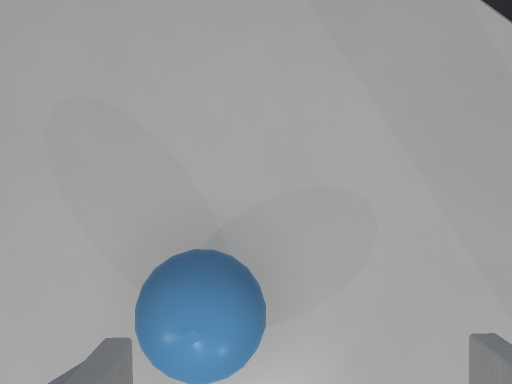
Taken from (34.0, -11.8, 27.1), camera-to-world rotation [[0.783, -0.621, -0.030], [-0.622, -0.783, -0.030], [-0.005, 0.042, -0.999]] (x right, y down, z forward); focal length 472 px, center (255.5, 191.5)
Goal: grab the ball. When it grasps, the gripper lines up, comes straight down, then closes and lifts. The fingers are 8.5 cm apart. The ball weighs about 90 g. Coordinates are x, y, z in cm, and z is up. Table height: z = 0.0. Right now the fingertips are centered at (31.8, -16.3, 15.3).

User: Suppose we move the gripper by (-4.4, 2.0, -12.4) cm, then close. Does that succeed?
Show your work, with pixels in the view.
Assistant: Open fingertips: (106, 292) and (270, 290)
Their height above the table: 2.9 cm
Way in: clear.
The fingers overlap it by 3.7 cm from their tips.
Width at the pads: 6.5 cm
Once gripped, the pads press on it head-on.
Weight: about 90 g
Center of mass: (201, 314), 1.1 cm horizontally from the middle of where it's gripped
The pads can hold that.
Answer: Yes.
